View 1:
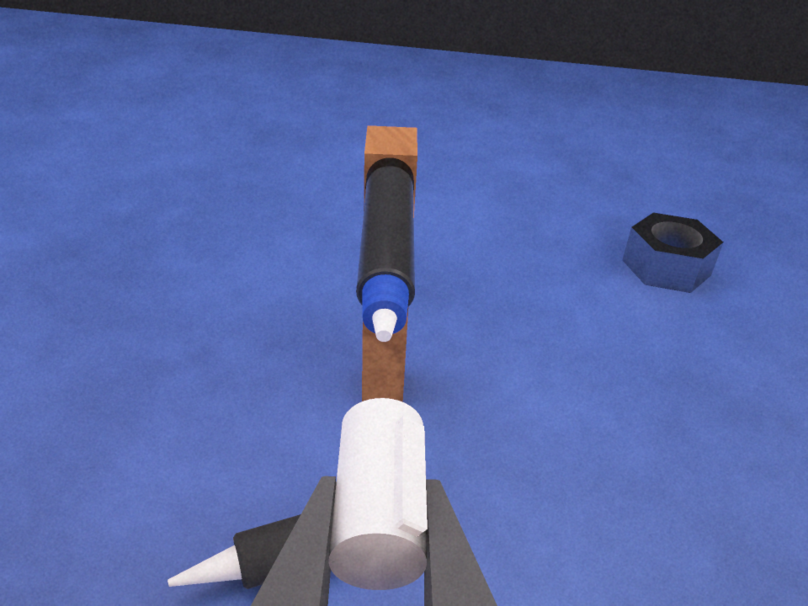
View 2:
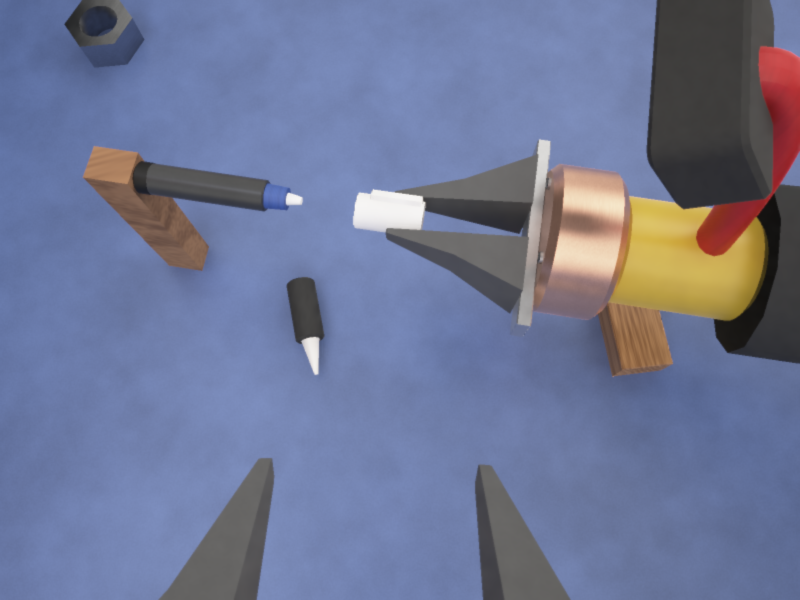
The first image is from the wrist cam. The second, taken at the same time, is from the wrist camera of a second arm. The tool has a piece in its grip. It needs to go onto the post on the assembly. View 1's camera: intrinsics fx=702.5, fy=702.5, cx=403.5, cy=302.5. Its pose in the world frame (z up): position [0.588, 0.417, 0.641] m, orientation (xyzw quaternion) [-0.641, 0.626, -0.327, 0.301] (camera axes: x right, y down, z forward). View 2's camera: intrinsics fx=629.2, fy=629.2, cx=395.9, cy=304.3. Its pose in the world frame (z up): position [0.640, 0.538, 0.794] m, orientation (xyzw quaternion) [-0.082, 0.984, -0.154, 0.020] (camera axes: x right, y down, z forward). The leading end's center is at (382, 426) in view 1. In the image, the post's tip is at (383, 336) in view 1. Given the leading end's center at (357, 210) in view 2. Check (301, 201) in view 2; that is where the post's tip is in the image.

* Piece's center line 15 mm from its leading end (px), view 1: (380, 488)
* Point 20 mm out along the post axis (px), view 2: (345, 207)
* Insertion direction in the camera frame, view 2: [-0.99, -0.16, 0.06]
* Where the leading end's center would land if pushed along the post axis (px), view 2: (302, 202)
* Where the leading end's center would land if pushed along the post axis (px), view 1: (385, 342)

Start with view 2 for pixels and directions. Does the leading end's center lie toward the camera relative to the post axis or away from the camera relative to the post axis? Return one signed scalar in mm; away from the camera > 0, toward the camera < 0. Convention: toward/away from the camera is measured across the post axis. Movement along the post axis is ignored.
2.0

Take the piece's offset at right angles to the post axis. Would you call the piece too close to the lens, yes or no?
No

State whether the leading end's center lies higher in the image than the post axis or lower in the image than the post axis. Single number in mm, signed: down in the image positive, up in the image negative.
0.4

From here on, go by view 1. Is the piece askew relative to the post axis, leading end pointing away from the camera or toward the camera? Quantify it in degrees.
0 deg
